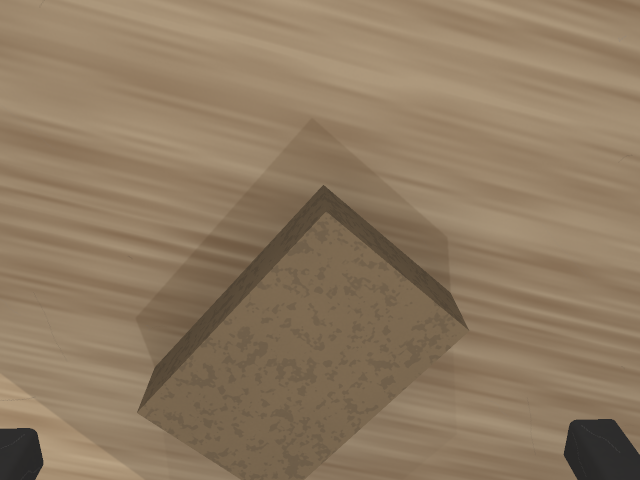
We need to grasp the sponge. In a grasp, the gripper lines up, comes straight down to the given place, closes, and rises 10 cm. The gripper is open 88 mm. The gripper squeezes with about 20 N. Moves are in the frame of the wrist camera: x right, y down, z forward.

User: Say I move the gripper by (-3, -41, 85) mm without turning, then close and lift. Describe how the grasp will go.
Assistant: It slips out as the fingers close.
